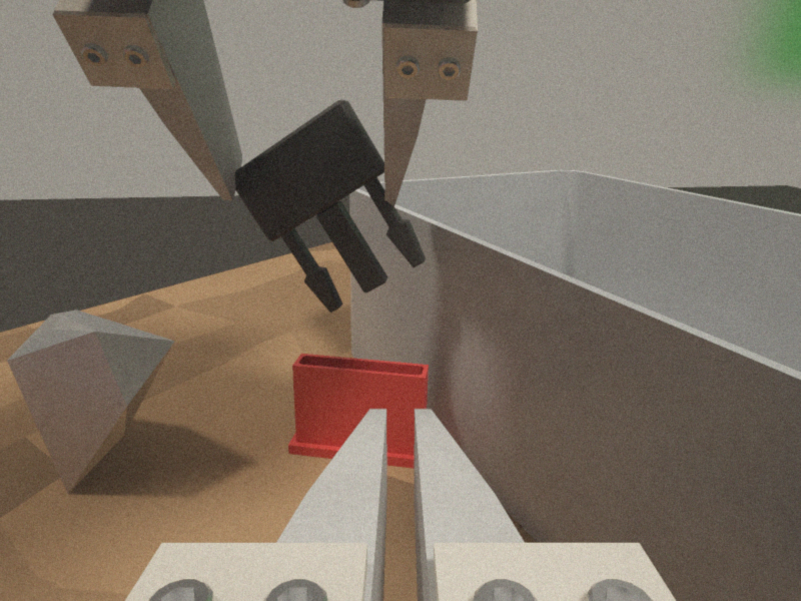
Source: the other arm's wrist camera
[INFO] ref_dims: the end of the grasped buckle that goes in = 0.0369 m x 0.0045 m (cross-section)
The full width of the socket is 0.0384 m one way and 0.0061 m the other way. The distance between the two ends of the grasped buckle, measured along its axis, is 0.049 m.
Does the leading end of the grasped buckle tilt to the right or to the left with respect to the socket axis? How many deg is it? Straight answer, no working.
right, 31.7°
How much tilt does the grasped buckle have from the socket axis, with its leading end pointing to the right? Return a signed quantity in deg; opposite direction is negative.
+31.7
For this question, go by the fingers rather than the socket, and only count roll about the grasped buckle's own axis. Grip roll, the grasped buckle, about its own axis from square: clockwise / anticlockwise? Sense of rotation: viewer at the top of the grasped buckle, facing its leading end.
clockwise
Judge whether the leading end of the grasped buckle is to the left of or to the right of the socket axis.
right
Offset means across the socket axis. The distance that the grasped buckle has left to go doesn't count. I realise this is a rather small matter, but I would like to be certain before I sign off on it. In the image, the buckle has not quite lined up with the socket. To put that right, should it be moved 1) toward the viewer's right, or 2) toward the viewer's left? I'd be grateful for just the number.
2
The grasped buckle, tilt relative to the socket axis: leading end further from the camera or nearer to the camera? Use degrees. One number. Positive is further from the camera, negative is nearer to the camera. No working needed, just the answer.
-9.9
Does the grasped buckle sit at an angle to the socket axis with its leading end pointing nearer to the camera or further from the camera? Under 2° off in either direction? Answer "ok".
nearer
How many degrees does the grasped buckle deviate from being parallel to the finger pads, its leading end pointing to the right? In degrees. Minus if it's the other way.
+33.2
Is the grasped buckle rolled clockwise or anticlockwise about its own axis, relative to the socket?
clockwise
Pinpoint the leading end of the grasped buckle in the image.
[377, 286]
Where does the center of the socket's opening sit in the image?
[360, 365]
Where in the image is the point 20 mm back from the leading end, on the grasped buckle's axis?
[340, 227]
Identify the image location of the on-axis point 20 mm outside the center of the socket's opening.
[360, 304]
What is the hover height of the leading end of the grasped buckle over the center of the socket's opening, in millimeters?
25.5 mm
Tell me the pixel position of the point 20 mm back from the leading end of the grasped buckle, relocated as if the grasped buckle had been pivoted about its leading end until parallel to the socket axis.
[377, 219]
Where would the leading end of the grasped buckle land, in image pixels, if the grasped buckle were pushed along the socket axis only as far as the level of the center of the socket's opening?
[376, 364]
